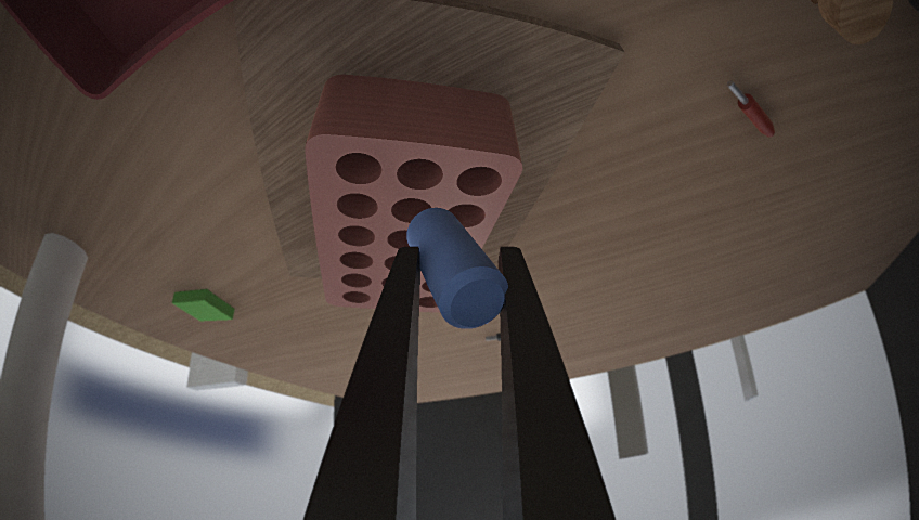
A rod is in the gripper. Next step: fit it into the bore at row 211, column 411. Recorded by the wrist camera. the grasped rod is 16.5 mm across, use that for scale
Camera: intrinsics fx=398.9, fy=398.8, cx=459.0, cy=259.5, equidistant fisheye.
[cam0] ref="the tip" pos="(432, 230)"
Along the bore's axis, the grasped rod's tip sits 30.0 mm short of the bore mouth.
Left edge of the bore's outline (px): (391, 211)
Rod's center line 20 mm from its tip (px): (450, 260)
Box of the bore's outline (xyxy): [391, 198, 432, 223]
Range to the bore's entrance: 16.4 cm
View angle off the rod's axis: 27°
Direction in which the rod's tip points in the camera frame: [-0.30, -0.45, 0.84]
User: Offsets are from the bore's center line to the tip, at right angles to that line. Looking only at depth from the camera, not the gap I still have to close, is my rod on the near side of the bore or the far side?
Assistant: It's on the near side.
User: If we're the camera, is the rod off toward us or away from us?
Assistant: toward us
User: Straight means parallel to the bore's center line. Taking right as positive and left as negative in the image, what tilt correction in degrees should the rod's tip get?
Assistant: 13°
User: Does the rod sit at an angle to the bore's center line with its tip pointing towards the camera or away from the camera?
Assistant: Away
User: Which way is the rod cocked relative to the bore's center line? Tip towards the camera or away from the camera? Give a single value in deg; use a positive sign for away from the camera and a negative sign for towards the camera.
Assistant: 33
